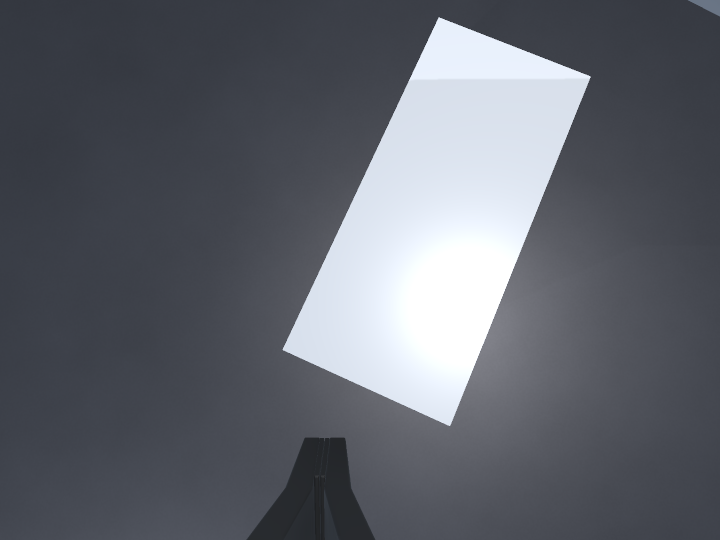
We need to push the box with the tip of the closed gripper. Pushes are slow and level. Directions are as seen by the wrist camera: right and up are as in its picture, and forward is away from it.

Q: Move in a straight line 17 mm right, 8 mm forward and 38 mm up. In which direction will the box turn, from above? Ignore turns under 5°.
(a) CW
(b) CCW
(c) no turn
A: c

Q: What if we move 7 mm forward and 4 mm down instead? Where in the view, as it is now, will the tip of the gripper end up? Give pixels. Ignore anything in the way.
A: (327, 484)

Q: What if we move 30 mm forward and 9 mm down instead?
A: (331, 472)

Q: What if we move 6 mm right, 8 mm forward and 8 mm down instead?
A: (348, 497)

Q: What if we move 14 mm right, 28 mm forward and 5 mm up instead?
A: (376, 430)

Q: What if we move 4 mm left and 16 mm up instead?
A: (311, 416)

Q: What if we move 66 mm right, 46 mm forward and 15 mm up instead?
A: (528, 386)
